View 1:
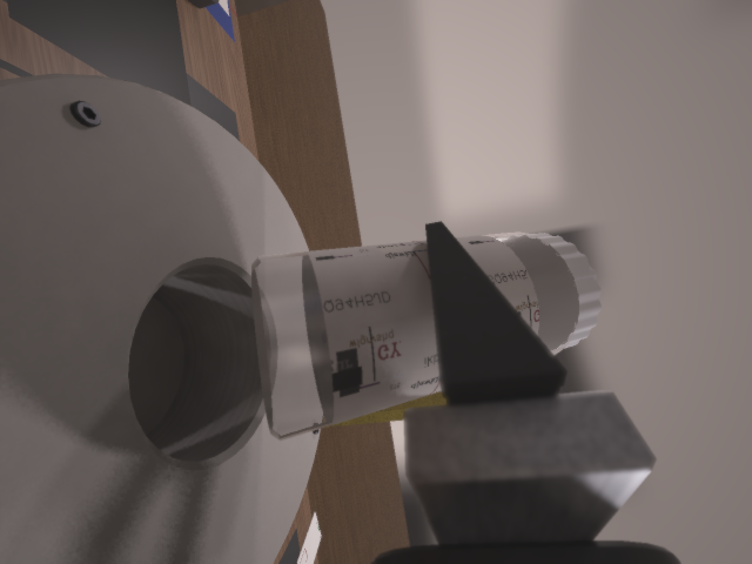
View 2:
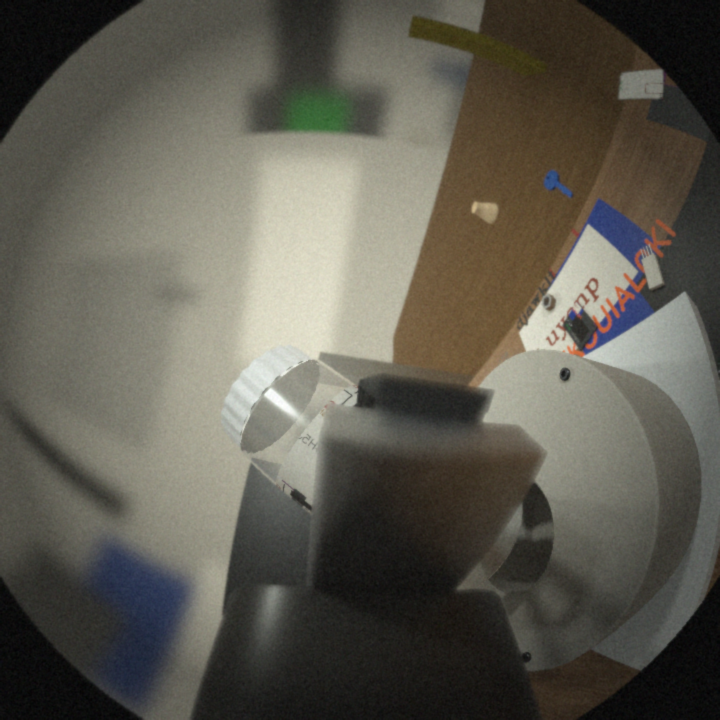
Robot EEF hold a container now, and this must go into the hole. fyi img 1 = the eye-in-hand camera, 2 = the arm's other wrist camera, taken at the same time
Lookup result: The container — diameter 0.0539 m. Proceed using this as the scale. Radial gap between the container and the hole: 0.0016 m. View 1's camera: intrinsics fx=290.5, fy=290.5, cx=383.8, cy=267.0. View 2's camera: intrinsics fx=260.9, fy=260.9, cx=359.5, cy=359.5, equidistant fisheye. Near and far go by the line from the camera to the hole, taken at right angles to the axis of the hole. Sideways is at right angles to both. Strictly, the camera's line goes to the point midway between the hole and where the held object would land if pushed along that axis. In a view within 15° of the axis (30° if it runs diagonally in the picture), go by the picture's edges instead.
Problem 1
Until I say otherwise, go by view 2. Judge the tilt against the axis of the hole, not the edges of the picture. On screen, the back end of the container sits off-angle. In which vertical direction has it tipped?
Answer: Up

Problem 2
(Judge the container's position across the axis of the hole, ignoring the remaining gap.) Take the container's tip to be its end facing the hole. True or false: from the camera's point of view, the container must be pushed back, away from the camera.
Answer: False
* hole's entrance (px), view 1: (226, 352)
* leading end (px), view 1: (262, 344)
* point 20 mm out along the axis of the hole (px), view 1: (285, 344)
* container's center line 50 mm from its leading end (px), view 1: (409, 315)
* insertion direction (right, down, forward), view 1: [-0.98, 0.16, 0.14]
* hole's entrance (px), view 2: (505, 535)
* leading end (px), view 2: (479, 541)
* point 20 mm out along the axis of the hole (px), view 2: (467, 540)
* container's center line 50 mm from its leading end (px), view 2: (385, 485)
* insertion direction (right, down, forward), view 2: [0.99, 0.15, 0.04]
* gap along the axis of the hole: 13.4 mm
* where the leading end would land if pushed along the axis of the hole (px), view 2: (504, 538)
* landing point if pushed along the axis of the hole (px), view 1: (223, 349)

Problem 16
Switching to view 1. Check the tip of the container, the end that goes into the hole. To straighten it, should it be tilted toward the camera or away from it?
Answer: Away from it

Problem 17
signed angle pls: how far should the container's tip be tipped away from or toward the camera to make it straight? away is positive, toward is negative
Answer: +29°
